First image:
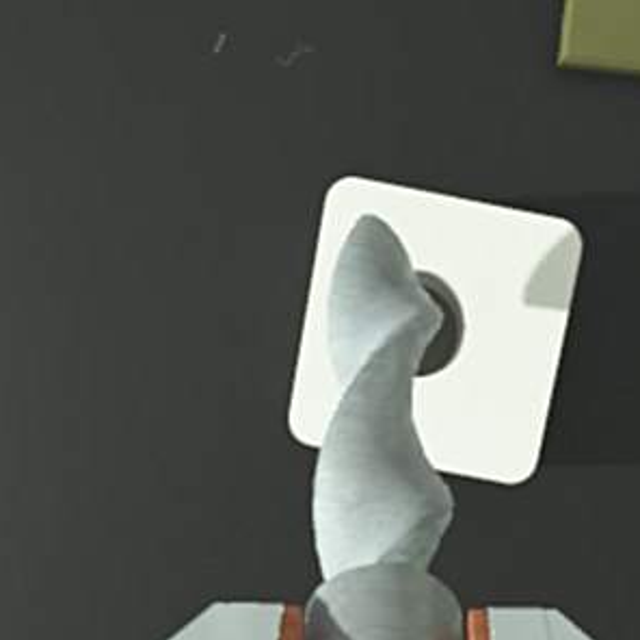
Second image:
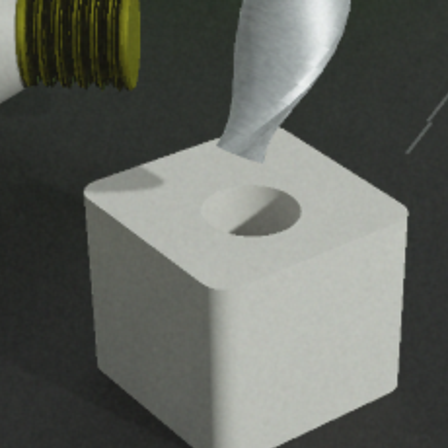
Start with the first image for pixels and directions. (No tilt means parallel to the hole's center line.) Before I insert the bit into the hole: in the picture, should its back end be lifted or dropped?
Lifted
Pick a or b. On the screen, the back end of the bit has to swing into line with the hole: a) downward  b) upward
b
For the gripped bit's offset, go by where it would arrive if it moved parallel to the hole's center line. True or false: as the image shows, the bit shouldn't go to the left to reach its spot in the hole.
True
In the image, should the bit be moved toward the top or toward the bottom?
Bottom
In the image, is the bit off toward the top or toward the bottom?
Top
